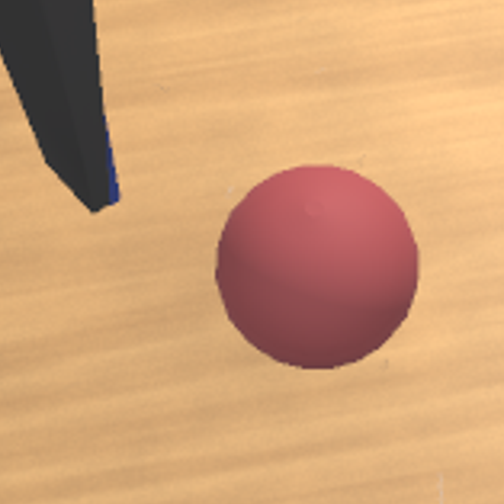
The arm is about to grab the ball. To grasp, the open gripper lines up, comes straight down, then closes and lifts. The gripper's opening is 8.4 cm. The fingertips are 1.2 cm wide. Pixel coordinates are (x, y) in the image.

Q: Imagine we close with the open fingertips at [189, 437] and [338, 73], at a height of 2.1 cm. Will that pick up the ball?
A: Yes.
